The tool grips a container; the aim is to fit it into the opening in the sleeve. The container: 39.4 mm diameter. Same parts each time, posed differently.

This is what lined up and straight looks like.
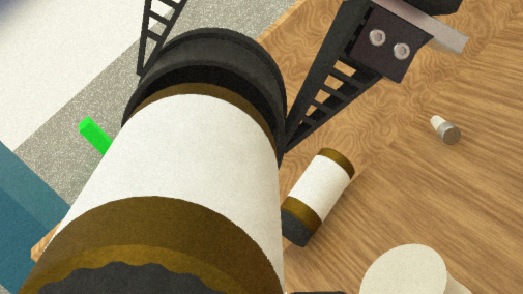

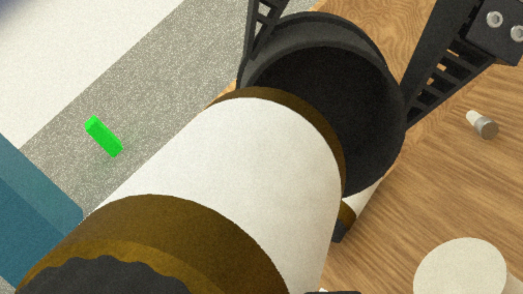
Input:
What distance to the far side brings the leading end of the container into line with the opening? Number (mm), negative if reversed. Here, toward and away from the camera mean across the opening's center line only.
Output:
-4

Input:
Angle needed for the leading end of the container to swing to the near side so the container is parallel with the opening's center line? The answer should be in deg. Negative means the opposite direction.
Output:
2

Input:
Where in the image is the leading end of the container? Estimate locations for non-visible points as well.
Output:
[265, 162]

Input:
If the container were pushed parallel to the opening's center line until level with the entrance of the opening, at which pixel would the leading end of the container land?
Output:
[265, 143]

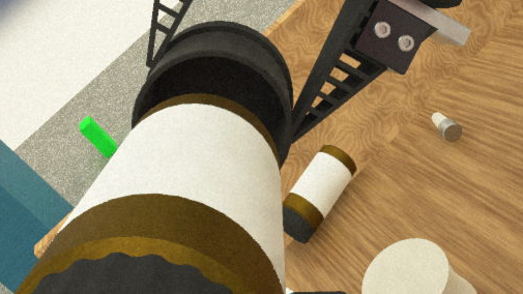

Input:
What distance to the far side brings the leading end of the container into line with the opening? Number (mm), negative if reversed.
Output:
-5

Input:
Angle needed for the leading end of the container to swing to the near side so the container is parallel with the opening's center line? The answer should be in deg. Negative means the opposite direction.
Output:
3

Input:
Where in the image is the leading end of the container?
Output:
[201, 168]

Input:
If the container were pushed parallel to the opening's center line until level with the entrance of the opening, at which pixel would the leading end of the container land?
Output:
[206, 144]

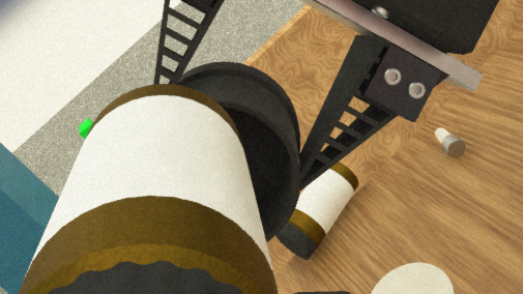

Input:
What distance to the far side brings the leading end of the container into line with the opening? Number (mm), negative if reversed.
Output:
7

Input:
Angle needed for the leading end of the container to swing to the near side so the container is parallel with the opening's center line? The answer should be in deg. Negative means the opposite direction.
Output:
2

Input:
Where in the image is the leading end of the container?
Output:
[164, 157]

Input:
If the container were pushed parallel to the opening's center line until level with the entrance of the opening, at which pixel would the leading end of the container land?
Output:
[170, 143]

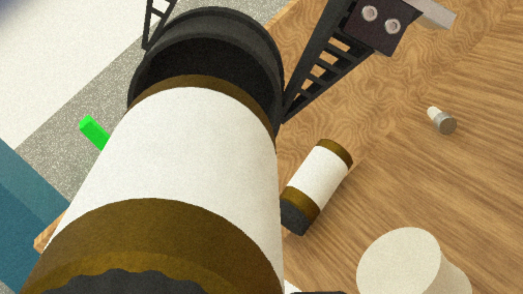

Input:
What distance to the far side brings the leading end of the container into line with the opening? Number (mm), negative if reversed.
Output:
-3

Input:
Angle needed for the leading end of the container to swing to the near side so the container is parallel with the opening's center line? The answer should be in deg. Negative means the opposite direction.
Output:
-2

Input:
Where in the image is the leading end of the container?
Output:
[196, 147]

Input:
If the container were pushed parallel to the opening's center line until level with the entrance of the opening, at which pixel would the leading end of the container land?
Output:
[205, 117]

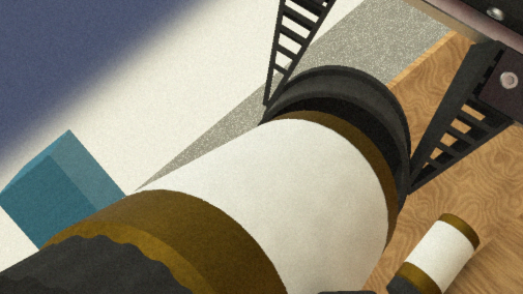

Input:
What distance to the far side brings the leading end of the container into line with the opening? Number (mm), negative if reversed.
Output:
2

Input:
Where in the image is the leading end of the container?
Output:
[316, 190]

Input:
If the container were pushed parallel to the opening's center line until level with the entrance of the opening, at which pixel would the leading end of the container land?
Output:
[324, 162]

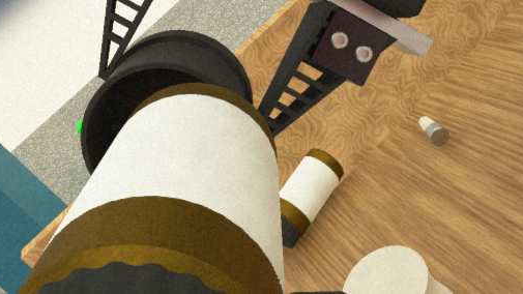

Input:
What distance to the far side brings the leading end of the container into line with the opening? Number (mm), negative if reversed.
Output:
4

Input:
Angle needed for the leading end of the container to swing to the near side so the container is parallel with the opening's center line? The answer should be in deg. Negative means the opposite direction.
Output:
0

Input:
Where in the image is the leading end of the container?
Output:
[197, 156]

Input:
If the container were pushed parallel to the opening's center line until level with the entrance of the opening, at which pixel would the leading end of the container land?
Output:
[202, 140]

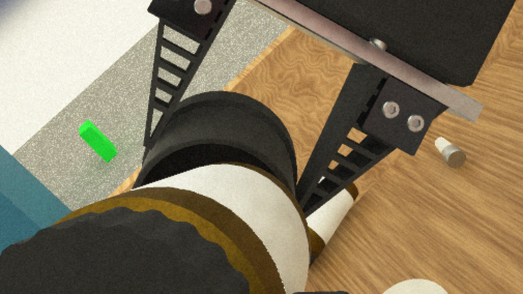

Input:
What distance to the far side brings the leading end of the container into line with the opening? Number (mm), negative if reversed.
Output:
-1

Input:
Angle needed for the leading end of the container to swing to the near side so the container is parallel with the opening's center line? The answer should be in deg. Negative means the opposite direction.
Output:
19

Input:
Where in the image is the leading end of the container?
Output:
[231, 242]

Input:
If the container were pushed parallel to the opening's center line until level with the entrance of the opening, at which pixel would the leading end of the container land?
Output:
[233, 225]
